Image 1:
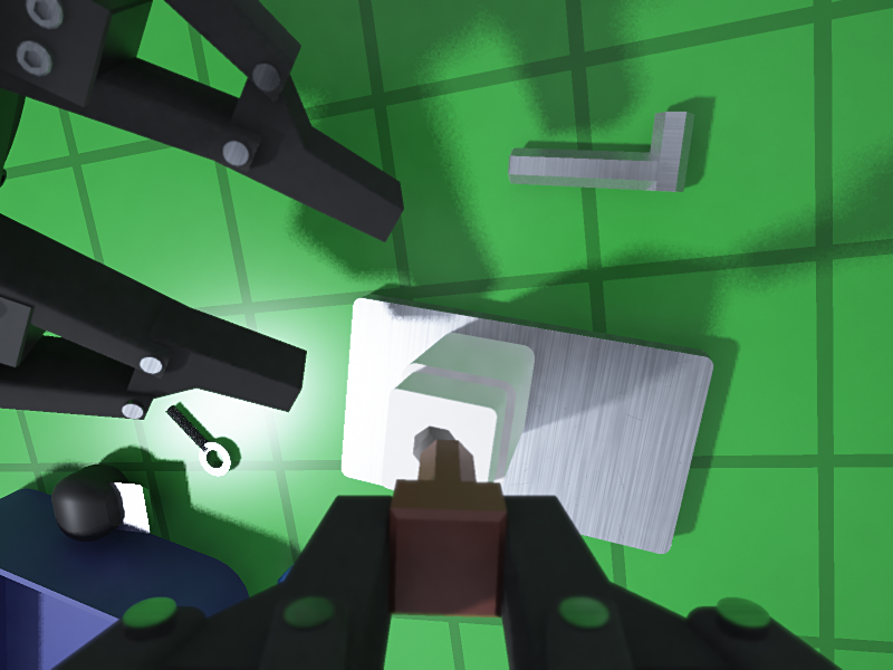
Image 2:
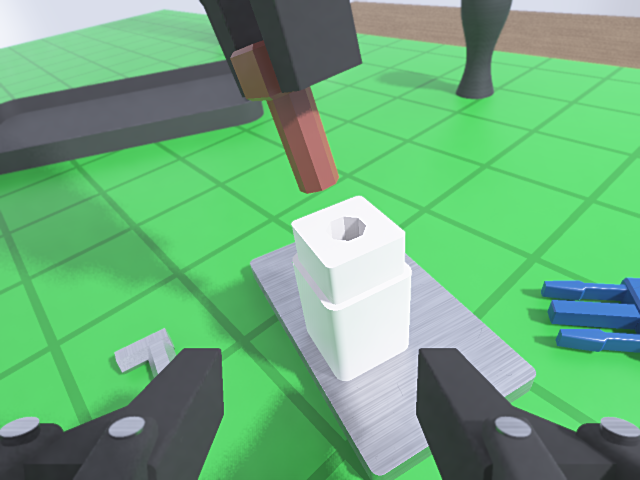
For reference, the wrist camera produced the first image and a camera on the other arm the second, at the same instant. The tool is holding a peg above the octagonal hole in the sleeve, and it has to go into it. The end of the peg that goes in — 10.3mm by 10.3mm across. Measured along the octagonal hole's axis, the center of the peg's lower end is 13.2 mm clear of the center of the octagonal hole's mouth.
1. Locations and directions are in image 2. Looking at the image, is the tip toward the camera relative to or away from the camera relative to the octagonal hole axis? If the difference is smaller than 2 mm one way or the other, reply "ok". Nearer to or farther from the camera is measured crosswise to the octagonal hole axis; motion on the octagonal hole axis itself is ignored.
away

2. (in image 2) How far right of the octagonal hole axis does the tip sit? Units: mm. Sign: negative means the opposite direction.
-6

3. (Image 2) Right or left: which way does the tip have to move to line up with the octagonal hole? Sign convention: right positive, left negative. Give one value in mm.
6

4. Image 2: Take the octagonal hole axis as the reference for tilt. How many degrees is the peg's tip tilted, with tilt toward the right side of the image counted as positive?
11°

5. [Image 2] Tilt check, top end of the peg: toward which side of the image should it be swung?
Right

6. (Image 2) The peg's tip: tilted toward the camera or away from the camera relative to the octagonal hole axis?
toward

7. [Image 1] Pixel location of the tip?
(446, 465)

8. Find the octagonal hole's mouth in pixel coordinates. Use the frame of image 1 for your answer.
(436, 450)

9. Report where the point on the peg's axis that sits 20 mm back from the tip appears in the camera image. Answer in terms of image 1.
(446, 511)

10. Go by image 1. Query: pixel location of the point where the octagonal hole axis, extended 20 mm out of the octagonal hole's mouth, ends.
(406, 492)

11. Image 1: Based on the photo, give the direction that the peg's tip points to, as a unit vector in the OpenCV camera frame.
[0.00, -0.16, 0.99]

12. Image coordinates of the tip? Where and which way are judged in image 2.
(319, 184)

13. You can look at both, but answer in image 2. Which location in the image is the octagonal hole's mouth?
(346, 228)

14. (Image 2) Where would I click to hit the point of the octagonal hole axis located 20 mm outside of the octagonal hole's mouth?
(340, 164)

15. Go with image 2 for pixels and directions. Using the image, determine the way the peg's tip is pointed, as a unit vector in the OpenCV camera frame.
[0.31, 0.84, 0.45]

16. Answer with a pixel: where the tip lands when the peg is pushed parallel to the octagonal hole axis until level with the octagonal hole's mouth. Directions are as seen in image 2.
(324, 223)

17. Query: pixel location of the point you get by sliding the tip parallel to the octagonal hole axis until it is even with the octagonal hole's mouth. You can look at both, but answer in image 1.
(462, 439)
